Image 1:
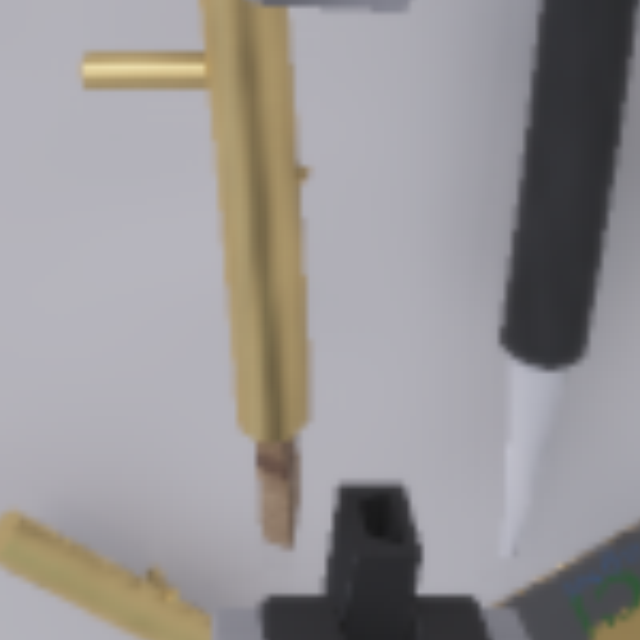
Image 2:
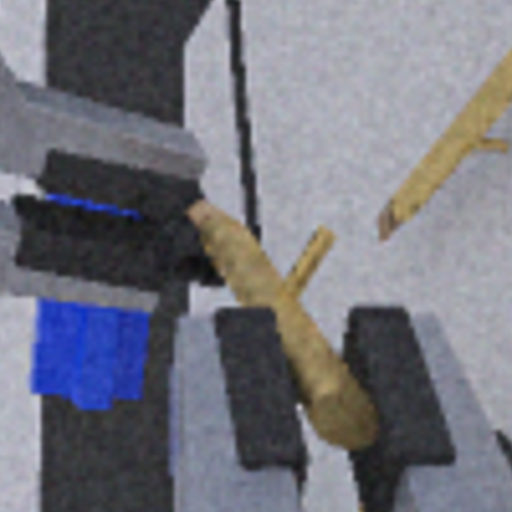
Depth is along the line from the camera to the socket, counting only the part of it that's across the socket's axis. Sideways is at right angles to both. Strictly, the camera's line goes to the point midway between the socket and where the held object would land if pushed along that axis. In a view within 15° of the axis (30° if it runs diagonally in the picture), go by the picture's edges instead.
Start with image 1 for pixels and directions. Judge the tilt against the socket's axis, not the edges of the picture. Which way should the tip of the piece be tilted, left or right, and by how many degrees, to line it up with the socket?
Left, 7 degrees
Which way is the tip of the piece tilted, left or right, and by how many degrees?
Right, 7 degrees
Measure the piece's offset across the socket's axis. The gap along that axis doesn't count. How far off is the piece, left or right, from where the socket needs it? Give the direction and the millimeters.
7.5 mm left
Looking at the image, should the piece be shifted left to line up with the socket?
No
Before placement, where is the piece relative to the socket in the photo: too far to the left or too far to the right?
It's too far to the left.
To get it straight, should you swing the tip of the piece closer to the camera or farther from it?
closer
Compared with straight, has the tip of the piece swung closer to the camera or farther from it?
farther
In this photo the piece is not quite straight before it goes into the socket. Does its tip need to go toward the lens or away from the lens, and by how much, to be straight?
Toward the lens, 6°
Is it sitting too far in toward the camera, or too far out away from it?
Too far in toward the camera
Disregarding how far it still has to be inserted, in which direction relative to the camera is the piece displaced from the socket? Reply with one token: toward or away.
toward
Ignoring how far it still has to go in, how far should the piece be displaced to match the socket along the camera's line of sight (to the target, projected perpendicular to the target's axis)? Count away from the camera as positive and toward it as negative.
+2.9 mm
